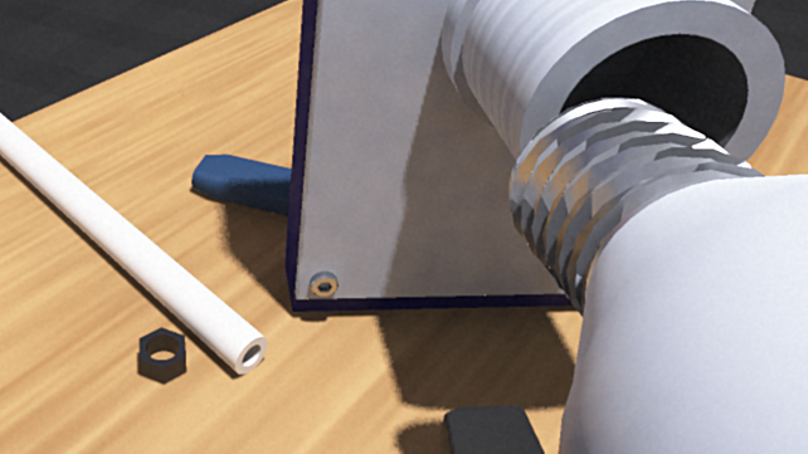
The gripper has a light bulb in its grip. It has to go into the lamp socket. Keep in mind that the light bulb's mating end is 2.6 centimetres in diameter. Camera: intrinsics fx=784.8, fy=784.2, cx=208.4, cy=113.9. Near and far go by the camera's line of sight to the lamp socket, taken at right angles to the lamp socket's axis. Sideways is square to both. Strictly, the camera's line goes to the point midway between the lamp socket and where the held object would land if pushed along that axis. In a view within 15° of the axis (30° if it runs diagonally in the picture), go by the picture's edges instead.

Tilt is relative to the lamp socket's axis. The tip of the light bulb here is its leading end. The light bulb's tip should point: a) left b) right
b
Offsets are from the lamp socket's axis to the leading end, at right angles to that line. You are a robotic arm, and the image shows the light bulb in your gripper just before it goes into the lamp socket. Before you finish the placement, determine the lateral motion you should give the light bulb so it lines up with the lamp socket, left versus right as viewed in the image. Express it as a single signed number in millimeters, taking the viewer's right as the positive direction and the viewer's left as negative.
+11 mm
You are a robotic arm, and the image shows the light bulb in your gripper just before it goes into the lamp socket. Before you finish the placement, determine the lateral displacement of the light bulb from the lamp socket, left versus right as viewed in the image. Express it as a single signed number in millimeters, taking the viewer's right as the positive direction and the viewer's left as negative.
-11 mm
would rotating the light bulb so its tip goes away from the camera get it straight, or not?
no
